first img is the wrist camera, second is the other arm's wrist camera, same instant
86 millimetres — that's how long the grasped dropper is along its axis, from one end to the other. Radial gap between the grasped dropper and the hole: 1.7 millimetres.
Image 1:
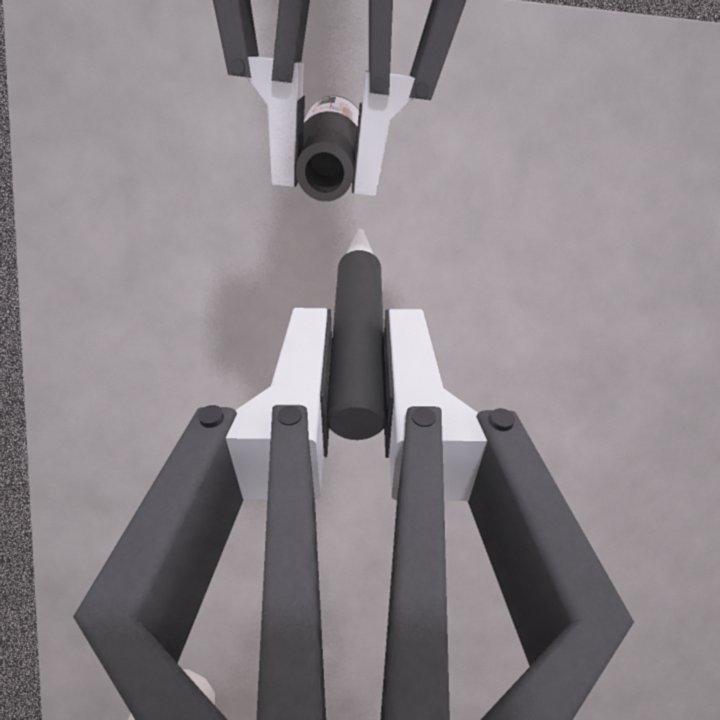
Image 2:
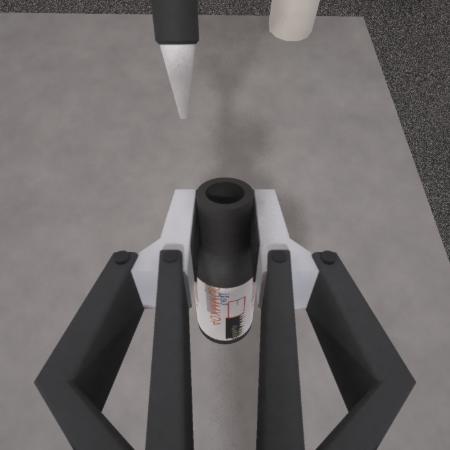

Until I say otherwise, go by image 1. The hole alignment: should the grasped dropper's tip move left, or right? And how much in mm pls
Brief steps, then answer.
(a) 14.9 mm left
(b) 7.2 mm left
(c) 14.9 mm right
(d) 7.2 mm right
Leading end at (360, 231), hole at (324, 172)
Gap along the axis ≈ 23.6 mm
Pushed straight in, it lands at (360, 208)
Its miss has a component of 39.3 px right
Scale that way ≈ 2.63 px/mm
Offset = 39.3 / 2.63 = 14.9 mm
Final answer: a
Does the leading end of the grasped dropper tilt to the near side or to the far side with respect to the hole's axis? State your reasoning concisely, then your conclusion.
If it were straight, the grasped dropper would be seen about 21° from end-on
It's seen about 29° from end-on
Its tail end leans 29 - 21 = 8° to the far side, so its leading end points to the near side
Final answer: Near side
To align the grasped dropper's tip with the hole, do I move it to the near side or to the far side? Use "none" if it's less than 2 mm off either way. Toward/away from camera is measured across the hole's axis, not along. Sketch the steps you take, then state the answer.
Image 1: leading end at (360, 231), hole at (324, 172)
Image 2: leading end at (183, 118), hole at (225, 192)
Let g be the gap along the axis, d the offset away from image 1's camera, and s the offset to the right in image 1
s ≈ 14.9 mm
In image 1 it looks 15.3 mm out along the axis: 0.26 g + 0.95 d - 0.14 s = 15.3
In image 2 it looks 26.3 mm out along the axis: 0.83 g + 0.56 d + 0.01 s = 26.3
Solving: g = 23.5 mm, d = 11.9 mm
Final answer: Near side
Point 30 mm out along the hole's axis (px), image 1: (318, 198)
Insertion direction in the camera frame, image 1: [0.00, -0.58, 0.81]
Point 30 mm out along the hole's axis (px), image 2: (225, 112)
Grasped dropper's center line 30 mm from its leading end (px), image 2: (175, 15)
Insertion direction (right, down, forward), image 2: [0.00, 0.76, 0.65]
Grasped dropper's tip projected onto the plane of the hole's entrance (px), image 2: (188, 175)
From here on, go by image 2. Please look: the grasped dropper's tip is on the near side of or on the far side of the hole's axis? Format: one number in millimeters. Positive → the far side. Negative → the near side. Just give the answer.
+13.0
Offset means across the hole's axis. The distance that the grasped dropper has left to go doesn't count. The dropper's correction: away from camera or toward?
Toward the camera.
